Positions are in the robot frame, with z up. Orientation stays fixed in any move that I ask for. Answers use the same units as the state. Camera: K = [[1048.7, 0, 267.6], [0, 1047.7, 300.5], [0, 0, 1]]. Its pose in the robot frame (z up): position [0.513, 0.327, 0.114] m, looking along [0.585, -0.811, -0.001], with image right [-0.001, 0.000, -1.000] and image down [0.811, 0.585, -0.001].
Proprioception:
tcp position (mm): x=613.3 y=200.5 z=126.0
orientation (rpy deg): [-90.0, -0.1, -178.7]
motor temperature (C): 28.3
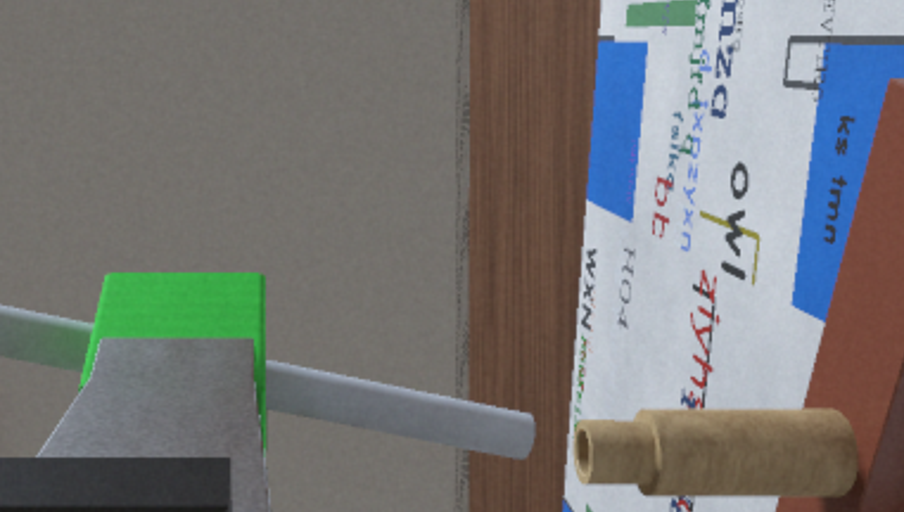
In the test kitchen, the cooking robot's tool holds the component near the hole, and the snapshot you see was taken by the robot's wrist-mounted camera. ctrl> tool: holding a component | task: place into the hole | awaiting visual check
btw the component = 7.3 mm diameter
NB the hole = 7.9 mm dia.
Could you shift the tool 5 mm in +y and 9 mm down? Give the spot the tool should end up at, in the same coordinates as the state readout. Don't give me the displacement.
x=613.3 y=205.5 z=117.0
